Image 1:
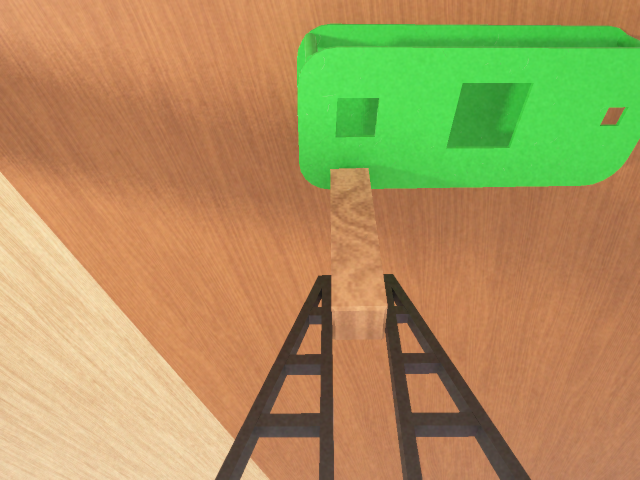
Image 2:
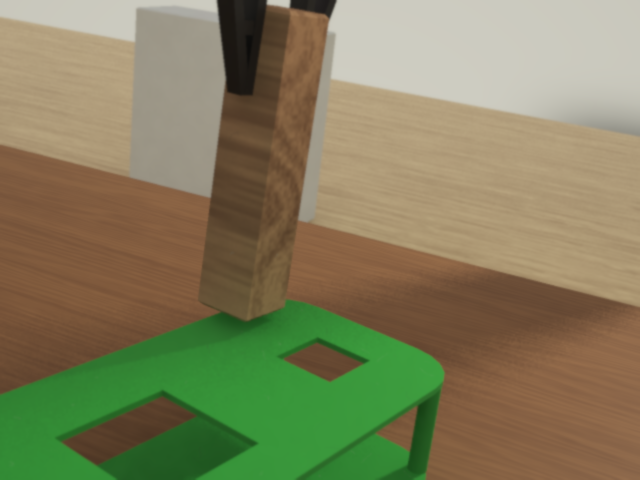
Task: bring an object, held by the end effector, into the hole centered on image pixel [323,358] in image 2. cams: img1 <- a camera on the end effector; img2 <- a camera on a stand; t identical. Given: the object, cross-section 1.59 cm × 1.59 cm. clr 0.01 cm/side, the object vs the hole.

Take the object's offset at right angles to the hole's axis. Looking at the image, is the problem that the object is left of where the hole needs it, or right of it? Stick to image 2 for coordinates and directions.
It's left of it.
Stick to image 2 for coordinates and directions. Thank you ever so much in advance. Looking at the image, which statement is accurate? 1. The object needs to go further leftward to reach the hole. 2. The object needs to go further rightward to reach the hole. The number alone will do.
2
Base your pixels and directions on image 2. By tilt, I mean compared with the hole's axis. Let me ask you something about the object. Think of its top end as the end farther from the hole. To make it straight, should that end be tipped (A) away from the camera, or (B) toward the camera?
B
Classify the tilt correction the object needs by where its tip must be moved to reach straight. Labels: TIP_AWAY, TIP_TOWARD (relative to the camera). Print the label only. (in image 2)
TIP_AWAY
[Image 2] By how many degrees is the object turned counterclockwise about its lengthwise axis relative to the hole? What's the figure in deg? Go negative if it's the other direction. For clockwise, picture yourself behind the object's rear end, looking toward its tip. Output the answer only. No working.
4
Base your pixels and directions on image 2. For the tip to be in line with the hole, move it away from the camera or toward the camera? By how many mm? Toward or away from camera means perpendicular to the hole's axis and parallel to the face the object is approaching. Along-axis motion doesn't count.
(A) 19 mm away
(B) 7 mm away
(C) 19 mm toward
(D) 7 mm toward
C
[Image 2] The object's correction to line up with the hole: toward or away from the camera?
Toward
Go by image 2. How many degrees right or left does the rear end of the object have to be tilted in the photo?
2° left.
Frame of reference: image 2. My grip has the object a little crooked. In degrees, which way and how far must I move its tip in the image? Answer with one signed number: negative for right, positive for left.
-2°
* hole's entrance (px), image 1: (356, 118)
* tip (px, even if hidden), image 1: (349, 183)
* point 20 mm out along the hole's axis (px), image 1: (363, 143)
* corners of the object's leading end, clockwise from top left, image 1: (332, 169), (365, 168), (364, 196), (333, 196)
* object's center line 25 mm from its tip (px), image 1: (351, 219)
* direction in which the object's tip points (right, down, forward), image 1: [0.01, -0.67, 0.75]
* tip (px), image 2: (241, 307)
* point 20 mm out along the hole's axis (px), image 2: (333, 281)
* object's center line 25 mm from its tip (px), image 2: (254, 214)
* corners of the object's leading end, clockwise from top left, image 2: (202, 304), (237, 292), (279, 309), (245, 322)
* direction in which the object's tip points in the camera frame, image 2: [-0.16, 0.95, 0.28]
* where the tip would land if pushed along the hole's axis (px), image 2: (240, 316)
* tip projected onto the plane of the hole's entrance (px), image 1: (348, 179)
